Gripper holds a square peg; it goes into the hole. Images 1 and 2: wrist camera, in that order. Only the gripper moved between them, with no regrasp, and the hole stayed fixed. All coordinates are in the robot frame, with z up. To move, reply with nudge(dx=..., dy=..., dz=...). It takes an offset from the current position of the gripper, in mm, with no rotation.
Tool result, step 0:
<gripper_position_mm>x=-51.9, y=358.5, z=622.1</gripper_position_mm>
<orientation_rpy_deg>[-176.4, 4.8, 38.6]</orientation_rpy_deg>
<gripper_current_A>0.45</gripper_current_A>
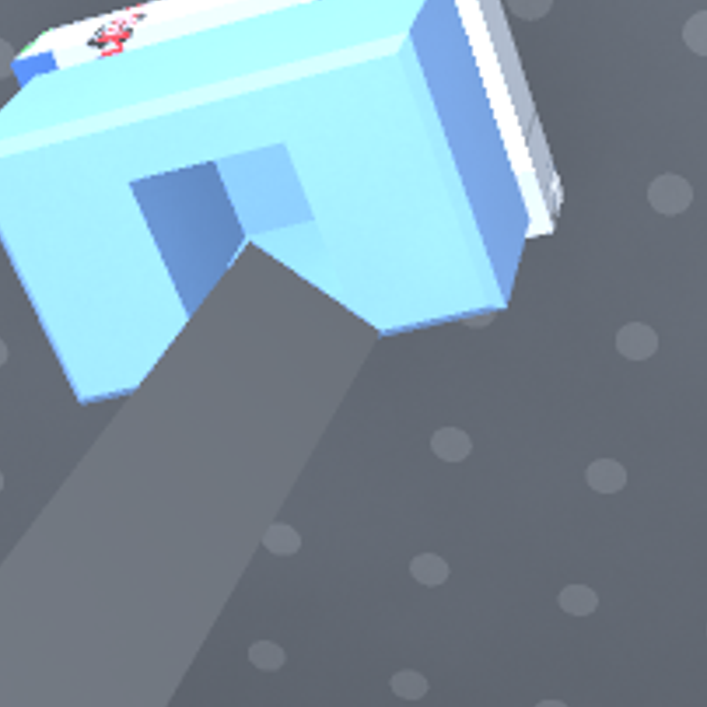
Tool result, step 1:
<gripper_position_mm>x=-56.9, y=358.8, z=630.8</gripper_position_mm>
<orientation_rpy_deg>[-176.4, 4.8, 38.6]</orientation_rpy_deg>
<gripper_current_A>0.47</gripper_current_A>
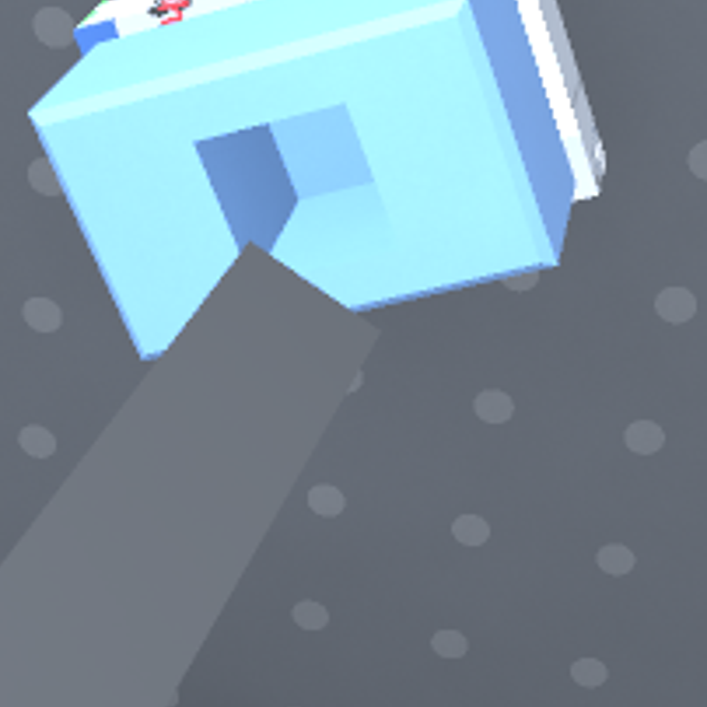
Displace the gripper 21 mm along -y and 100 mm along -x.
nudge(dx=-100.0, dy=-21.0, dz=0.0)
